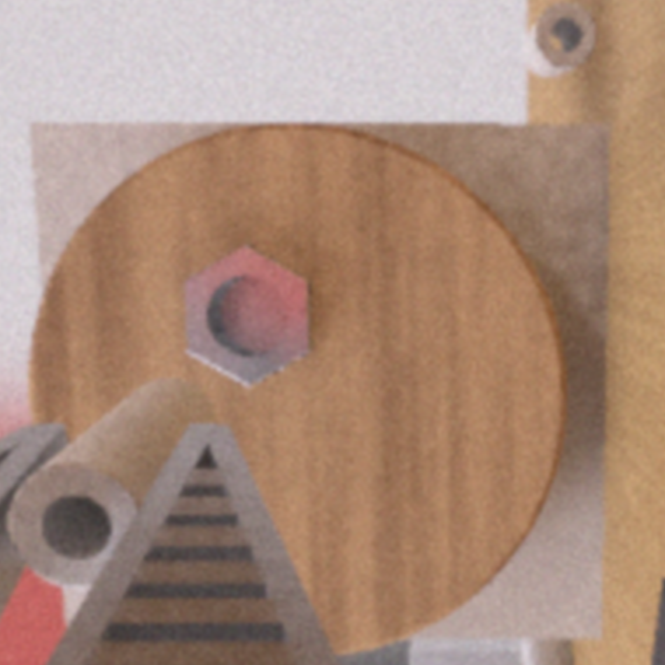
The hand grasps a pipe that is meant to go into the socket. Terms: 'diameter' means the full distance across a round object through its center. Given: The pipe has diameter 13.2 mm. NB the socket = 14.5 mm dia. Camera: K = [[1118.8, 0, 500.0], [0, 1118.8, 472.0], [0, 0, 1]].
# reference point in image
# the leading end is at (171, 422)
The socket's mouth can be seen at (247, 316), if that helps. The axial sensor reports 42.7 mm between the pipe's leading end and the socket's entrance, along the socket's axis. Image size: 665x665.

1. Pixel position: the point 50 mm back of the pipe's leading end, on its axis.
(83, 519)
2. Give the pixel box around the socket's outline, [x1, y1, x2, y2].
[206, 275, 287, 356]
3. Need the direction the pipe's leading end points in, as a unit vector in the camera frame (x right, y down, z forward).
[-0.11, -0.24, 0.96]
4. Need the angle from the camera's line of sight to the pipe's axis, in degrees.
15°
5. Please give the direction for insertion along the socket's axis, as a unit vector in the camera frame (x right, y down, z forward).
[-0.03, -0.18, 0.98]
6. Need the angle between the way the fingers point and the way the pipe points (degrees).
19°
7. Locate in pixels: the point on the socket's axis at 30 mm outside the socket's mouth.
(208, 324)
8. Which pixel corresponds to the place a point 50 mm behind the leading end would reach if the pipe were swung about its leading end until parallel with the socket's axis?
(41, 490)
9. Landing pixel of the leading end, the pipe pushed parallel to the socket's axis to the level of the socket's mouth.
(233, 390)
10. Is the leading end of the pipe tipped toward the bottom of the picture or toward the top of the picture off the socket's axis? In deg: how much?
Up, 4°
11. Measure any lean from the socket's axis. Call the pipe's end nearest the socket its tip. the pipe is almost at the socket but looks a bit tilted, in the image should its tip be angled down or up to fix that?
its tip should be angled down.
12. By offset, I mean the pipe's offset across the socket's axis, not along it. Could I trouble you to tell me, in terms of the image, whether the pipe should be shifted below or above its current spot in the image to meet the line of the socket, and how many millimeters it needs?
Above, 13 mm
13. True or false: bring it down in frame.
False
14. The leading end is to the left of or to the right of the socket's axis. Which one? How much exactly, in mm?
Left, 3 mm
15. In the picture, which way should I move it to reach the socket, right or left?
right
